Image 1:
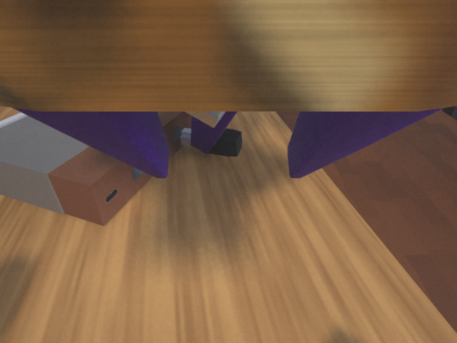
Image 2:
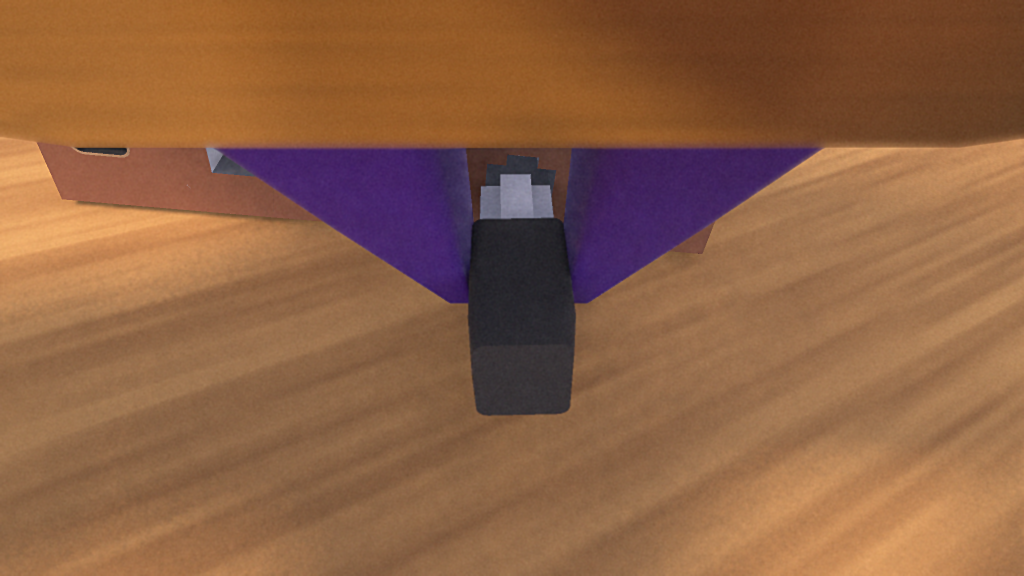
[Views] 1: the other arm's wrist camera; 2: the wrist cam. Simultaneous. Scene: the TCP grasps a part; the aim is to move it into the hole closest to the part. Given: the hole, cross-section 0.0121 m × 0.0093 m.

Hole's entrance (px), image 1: [178, 134]
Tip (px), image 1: [183, 136]
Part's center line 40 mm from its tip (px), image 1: [238, 143]
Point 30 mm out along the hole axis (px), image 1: [217, 141]
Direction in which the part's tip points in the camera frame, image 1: [-0.95, -0.16, 0.27]
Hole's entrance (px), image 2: [519, 183]
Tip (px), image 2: [515, 201]
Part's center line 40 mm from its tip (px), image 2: [523, 377]
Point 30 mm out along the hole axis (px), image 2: [519, 302]
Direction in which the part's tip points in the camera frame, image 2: [-0.03, -0.65, 0.76]
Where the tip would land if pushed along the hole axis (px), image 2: [515, 184]
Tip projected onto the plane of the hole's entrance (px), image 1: [177, 135]
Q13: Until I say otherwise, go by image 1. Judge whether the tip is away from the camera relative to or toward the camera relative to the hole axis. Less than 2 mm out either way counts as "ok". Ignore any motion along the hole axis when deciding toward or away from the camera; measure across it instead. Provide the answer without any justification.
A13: ok
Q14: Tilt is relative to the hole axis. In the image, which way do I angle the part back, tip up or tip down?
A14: Tip up
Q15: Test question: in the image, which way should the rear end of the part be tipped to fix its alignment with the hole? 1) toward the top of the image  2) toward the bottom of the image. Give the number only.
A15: 2
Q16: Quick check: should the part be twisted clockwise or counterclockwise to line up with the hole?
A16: clockwise
